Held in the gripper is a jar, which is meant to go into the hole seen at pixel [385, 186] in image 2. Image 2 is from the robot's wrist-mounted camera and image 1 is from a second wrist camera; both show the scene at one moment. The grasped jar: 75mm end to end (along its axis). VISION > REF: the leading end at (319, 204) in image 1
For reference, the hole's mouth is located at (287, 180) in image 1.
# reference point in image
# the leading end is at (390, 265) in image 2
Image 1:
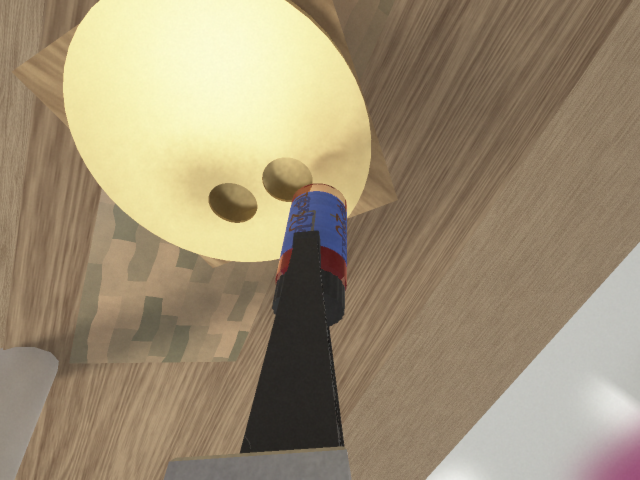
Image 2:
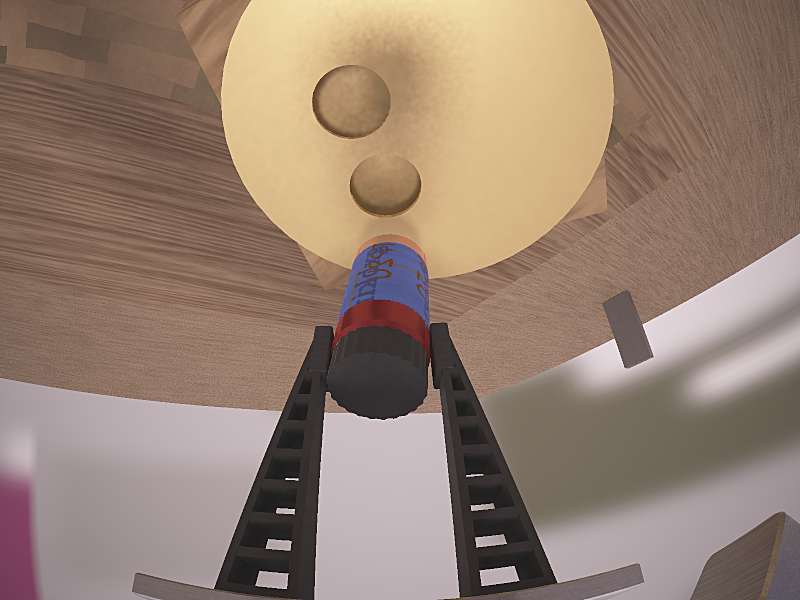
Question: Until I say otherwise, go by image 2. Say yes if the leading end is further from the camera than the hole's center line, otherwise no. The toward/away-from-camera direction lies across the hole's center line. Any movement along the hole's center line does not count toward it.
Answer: Yes
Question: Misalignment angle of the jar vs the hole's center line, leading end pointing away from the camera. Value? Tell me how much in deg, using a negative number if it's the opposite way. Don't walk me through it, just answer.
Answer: 5
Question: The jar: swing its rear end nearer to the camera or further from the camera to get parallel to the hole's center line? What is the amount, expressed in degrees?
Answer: 5° further
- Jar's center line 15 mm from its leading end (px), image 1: (317, 220)
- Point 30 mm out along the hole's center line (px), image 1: (284, 204)
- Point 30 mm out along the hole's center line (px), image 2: (385, 216)
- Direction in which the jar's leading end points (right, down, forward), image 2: [0.04, -0.59, 0.81]
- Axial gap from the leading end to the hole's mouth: 36.2 mm
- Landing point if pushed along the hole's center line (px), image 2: (389, 224)
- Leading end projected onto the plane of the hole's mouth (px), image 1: (318, 175)
